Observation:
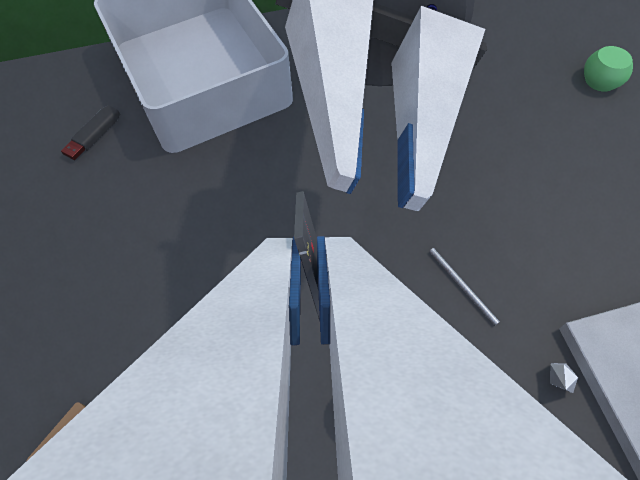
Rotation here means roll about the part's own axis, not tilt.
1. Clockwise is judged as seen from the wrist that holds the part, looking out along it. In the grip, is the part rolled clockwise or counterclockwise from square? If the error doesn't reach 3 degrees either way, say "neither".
counterclockwise
